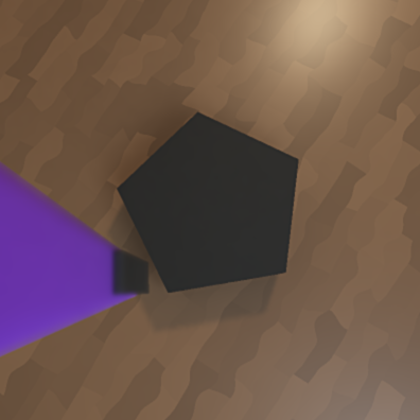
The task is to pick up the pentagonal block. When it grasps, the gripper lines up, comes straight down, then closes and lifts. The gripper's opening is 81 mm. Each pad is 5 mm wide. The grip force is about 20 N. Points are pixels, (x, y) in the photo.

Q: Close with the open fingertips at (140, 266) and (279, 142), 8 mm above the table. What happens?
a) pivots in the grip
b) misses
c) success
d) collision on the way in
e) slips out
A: c
